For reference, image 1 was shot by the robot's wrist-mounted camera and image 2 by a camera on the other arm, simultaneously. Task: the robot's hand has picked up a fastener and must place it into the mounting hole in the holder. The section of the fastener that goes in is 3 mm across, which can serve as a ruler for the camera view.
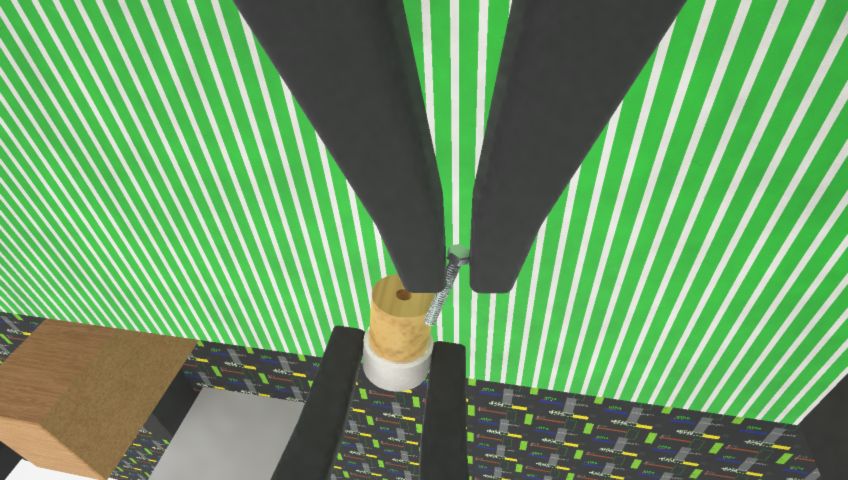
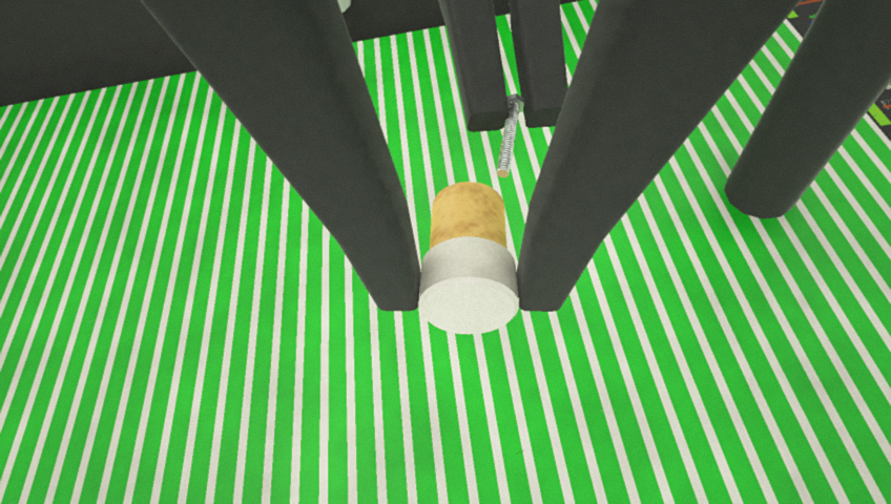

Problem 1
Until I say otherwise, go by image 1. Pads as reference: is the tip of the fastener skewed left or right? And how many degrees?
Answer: left, 18°
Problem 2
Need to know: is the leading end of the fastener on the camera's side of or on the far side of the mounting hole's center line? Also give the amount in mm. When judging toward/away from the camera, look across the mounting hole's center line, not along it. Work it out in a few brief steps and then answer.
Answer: Image 1: tip at (429, 321), mounting hole at (403, 294)
Image 2: tip at (502, 173), mounting hole at (468, 208)
Let g be the gap along the axis, d the offset away from image 1's camera, and s the offset to the right in image 1
s ≈ 7.6 mm
In image 1 it looks -5.9 mm out along the axis: 0.74 g + 0.67 d - 0.03 s = -5.9
In image 2 it looks 7.8 mm out along the axis: 0.71 g - 0.7 d - 0.01 s = 7.8
Solving: g = 1.3 mm, d = -9.9 mm
Answer: camera's side, 9.9 mm
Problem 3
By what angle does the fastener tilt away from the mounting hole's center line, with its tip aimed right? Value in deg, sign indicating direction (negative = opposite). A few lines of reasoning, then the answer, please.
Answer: Tip at (429, 321)
20 mm back along its center line: (453, 266)
If it were straight, that would be at (440, 258)
The difference has a component of 14.2 px right
At about 4.48 px/mm, that's 14.2 / 4.48 = 3.2 mm
Its rear end leans asin(3.2 / 20) = 9° that way, so its tip points left
Answer: -9
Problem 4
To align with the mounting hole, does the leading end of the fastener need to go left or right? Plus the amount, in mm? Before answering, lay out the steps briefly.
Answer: Tip at (429, 321), mounting hole at (403, 294)
Gap along the axis ≈ 1.3 mm
Pushed straight in, it lands at (429, 325)
Its miss has a component of 29.2 px right
Scale that way ≈ 3.86 px/mm
Offset = 29.2 / 3.86 = 7.6 mm
Answer: left, 7.6 mm
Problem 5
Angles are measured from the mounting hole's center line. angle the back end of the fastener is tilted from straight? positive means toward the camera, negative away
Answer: +6°
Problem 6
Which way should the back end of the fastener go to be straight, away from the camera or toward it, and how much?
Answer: Away from the camera, 6 degrees.
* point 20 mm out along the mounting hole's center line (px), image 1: (410, 233)
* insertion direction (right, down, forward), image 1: [-0.11, 0.81, 0.58]
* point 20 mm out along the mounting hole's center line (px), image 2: (468, 154)
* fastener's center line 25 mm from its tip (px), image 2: (514, 101)
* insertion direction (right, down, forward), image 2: [-0.03, 0.77, -0.64]
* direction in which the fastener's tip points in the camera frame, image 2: [-0.18, 0.81, -0.55]
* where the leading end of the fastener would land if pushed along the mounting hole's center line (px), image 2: (503, 177)
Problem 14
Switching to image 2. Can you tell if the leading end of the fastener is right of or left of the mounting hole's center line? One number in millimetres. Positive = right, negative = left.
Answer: 8.2
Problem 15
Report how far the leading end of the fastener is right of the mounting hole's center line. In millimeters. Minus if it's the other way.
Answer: 8.2
